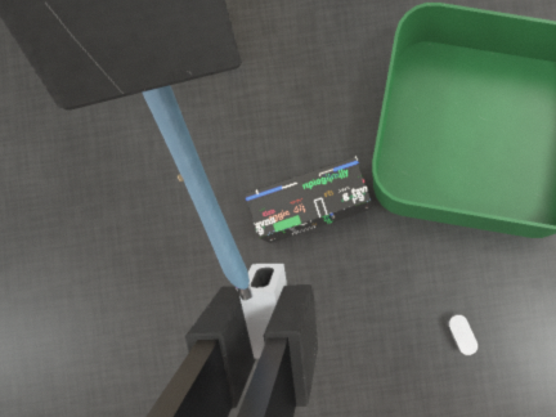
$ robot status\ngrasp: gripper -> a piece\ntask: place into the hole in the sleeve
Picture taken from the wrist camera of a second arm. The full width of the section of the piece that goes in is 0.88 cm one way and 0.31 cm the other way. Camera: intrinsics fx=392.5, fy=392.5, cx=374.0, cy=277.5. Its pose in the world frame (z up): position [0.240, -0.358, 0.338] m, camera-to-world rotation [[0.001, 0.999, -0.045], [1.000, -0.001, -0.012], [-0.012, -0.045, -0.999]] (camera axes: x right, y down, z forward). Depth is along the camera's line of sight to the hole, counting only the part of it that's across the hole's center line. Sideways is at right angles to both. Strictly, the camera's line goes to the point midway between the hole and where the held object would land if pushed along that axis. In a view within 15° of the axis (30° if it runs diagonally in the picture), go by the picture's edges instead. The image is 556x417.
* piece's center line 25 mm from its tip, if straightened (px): [223, 198]

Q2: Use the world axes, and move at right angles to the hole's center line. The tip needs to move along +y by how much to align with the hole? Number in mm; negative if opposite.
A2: +2.7
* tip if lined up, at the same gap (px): [261, 272]

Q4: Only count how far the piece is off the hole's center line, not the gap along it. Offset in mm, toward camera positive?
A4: 7.0 mm

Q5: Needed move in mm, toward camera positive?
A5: -7.0 mm
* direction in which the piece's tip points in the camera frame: [0.03, 0.67, 0.75]
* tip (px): [243, 289]

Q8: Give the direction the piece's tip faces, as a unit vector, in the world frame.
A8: [0.63, 0.02, -0.77]

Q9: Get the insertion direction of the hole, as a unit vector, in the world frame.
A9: [0.82, 0.00, -0.57]
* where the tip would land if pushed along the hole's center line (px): [244, 294]

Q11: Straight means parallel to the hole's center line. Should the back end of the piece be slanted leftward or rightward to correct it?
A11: It should be slanted rightward.

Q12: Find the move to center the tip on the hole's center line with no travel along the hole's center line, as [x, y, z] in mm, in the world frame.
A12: [-4.9, 2.7, -7.1]

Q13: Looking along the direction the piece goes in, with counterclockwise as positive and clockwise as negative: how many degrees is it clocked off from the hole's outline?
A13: 31°

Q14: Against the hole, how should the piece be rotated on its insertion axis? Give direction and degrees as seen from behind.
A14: Clockwise 31°
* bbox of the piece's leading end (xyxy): [232, 276, 254, 301]
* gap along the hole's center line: 1.7 mm
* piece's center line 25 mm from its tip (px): [210, 214]
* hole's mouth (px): [262, 277]

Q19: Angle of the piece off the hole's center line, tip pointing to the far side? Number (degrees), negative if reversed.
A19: +15

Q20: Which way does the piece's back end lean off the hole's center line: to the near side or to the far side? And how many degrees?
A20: 15° to the near side
